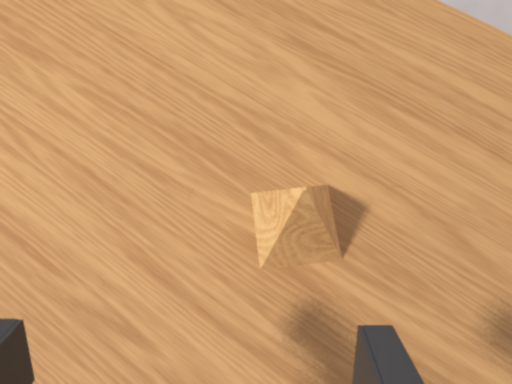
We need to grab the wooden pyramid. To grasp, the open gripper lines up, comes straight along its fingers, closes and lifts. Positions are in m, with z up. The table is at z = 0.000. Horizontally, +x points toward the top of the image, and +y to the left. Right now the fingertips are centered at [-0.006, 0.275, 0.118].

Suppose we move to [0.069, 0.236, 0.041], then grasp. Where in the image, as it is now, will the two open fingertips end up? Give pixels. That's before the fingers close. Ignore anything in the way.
[216, 190] and [388, 192]

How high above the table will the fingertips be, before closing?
0.041 m

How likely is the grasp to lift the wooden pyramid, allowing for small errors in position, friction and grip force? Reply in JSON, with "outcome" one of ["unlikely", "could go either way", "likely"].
{"outcome": "likely"}

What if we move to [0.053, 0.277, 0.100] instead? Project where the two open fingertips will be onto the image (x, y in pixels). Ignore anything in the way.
[84, 173] and [325, 176]

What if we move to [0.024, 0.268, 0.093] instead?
[106, 257] and [354, 260]
